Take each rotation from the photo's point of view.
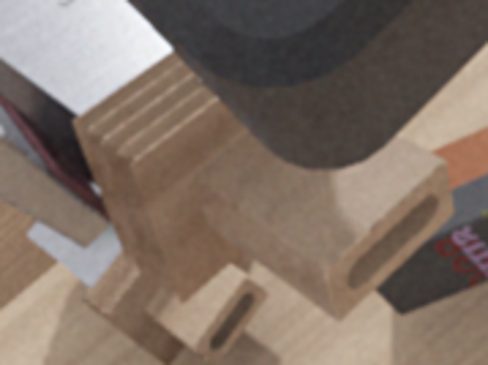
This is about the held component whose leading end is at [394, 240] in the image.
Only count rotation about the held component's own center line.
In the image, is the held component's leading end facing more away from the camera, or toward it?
toward
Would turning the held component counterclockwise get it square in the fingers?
yes
